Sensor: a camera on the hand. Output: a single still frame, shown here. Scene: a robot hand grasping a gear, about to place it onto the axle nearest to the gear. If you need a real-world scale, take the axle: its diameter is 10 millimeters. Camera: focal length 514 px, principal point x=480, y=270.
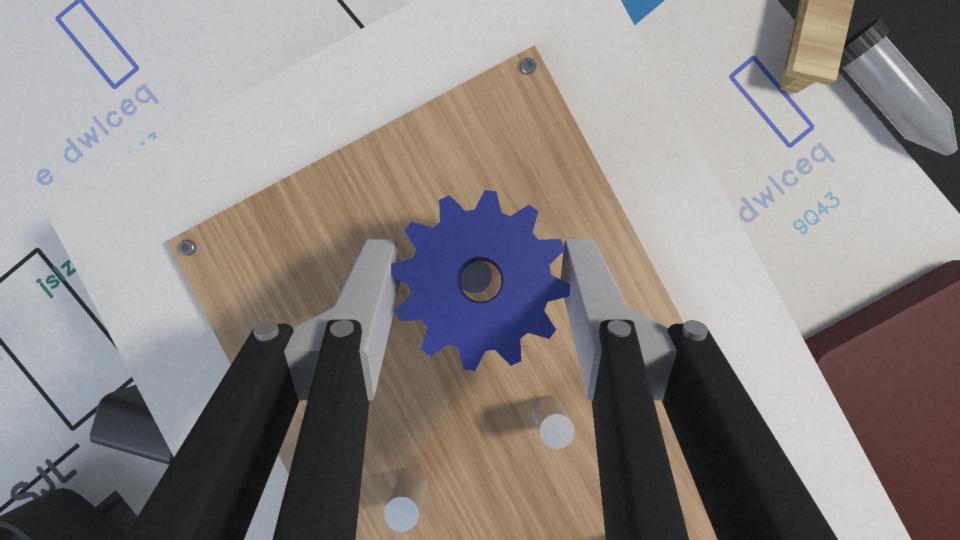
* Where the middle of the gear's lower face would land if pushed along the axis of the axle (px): x=481, y=281
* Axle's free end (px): x=474, y=276
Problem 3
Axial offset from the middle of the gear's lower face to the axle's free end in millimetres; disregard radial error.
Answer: Hard to tell from nearly end-on: probably 0 to 14 mm. A side view would settle it.
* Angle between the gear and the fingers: 36°
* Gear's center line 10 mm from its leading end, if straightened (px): x=480, y=281
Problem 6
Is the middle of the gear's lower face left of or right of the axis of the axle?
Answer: Right
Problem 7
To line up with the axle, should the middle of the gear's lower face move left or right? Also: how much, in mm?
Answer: 2 mm left
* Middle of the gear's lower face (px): x=481, y=281
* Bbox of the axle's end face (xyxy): [457, 258, 491, 293]
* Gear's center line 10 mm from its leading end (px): x=480, y=280
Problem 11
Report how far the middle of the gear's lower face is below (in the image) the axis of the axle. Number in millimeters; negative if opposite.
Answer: 1
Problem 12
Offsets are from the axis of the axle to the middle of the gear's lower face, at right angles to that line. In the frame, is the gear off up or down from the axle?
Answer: down
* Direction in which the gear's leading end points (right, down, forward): [0.02, 0.04, 1.00]
